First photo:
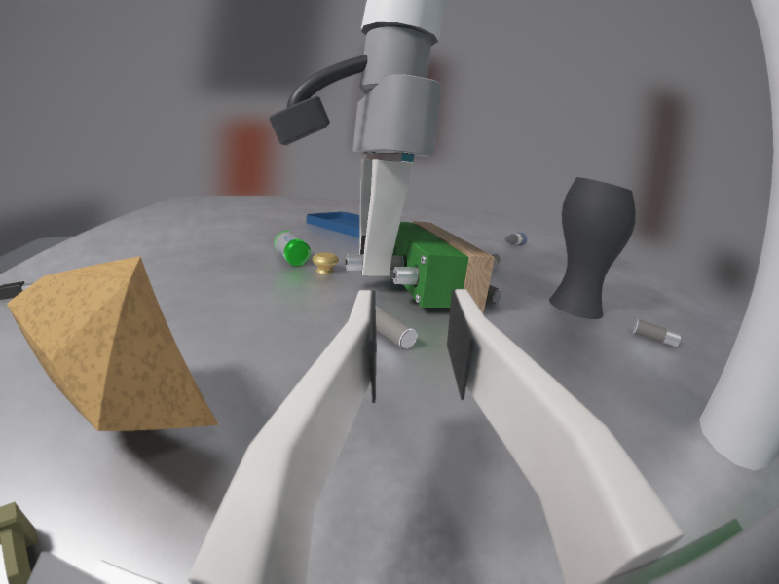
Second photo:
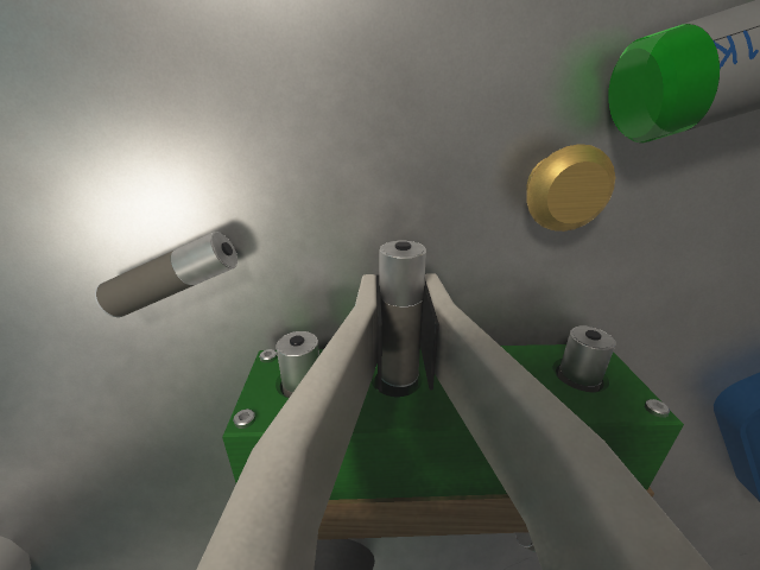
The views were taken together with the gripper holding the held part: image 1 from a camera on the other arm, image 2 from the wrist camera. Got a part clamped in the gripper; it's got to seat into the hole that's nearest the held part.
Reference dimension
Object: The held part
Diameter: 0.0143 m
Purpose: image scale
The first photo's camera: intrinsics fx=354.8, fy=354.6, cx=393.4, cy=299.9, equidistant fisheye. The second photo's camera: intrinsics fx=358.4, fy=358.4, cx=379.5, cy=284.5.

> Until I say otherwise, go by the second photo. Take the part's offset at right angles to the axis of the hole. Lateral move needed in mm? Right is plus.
-0.9 mm
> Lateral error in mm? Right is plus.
0.9 mm
